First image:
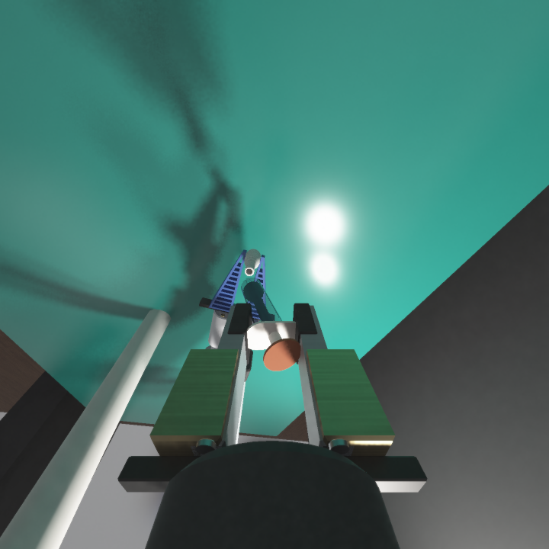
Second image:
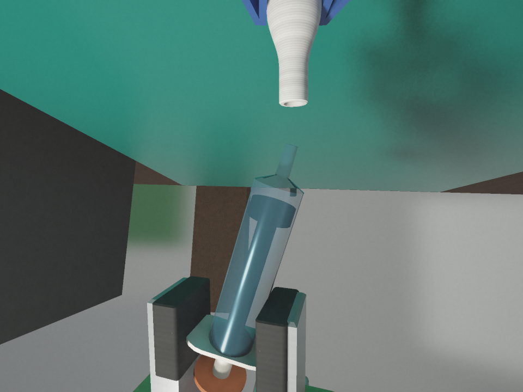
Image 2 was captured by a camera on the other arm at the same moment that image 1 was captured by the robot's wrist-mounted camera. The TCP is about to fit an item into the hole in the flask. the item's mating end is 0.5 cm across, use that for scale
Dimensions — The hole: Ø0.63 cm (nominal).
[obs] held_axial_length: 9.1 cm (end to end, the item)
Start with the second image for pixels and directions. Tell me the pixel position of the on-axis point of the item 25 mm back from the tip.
[269, 217]
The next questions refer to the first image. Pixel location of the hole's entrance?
[249, 271]
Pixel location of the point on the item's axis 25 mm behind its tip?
[254, 293]
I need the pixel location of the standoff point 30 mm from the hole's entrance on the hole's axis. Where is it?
[245, 286]
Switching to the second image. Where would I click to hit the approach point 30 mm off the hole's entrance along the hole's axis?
[293, 196]
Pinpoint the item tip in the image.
[291, 145]
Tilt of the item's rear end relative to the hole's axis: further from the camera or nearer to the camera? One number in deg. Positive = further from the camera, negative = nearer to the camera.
+3
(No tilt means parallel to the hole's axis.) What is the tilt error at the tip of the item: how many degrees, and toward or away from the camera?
3° toward the camera
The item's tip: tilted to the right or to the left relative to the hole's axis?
Right
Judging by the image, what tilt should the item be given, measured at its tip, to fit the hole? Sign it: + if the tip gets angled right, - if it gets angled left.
-18°
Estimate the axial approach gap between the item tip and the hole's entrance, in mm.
13.3
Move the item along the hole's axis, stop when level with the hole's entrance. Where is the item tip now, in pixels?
[292, 102]
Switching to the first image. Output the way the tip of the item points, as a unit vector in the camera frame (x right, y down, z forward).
[-0.30, -0.41, 0.86]
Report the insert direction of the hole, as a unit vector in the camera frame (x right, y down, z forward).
[0.00, -0.42, 0.91]
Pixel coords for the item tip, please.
[247, 279]
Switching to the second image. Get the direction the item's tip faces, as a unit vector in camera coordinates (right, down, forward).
[0.28, -0.94, -0.19]
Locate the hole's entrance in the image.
[293, 103]
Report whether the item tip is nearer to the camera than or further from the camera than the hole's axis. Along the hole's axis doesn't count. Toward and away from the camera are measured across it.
Nearer
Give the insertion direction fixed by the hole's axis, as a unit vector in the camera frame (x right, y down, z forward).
[-0.01, -0.99, -0.11]
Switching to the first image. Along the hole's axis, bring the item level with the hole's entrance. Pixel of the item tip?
[249, 273]
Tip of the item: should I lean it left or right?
Right.
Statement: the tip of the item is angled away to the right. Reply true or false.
false
